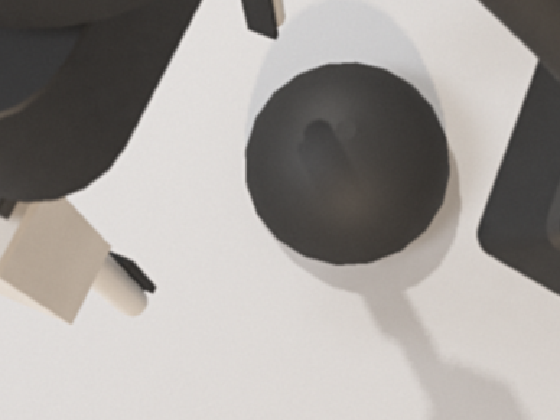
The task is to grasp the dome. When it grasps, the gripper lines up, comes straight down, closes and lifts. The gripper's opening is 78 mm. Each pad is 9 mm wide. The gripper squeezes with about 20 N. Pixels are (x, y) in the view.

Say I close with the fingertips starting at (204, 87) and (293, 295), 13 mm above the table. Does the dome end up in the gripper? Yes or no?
No
